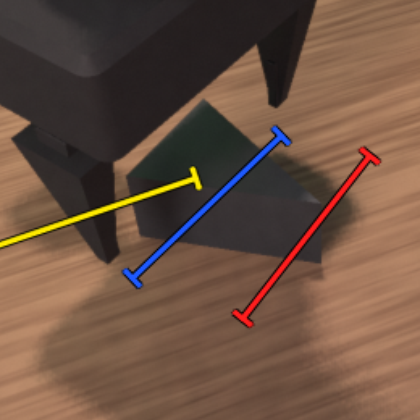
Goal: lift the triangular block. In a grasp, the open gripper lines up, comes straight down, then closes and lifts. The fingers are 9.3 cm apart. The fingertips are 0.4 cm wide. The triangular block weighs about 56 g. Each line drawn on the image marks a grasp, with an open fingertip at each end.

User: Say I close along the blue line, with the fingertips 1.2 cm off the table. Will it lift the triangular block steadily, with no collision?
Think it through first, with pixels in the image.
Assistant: Open fingertips: (132, 278) and (281, 135)
Way in: clear.
The fingers overlap it by 2.3 cm from their tips.
Width at the pads: 3.5 cm
Once gripped, the pads press on it about 20° from head-on.
Weight: about 56 g
Center of mass: (219, 188), 0.2 cm horizontally from the middle of where it's gripped
The pads can hold that.
Answer: Yes
